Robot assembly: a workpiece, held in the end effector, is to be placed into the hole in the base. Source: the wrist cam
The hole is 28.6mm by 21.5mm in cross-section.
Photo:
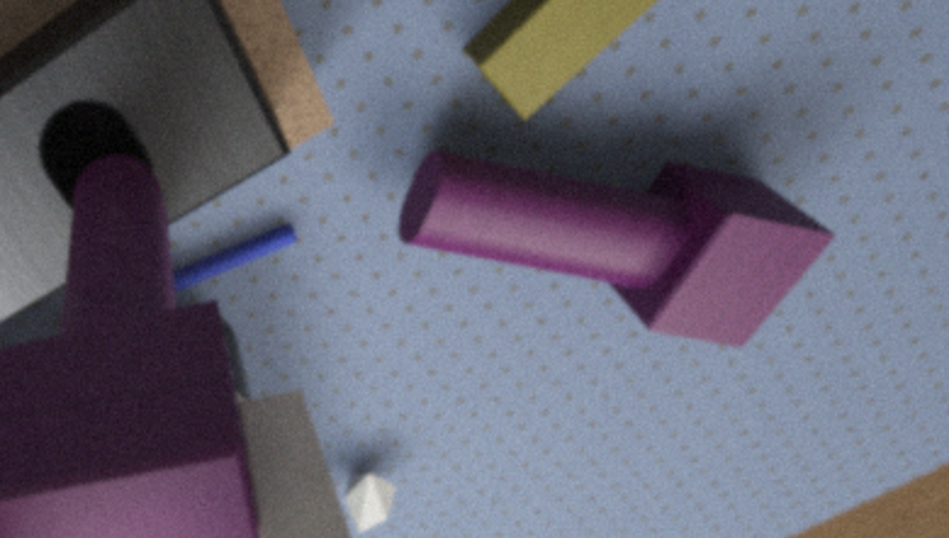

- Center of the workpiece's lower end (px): x=121, y=213
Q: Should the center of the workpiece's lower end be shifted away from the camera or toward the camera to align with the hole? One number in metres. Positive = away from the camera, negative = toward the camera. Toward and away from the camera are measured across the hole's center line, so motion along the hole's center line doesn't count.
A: -0.010
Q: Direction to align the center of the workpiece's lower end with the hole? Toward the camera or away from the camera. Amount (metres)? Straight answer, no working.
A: Toward, 0.010 m
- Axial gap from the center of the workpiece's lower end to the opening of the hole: 0.005 m
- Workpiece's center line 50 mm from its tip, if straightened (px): x=121, y=324
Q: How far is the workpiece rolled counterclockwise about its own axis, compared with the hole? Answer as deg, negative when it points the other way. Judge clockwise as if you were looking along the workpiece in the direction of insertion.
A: -18.1
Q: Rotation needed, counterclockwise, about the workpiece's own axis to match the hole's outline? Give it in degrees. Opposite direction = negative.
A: 18.1
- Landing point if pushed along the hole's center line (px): x=121, y=205
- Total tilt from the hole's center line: 0.2°
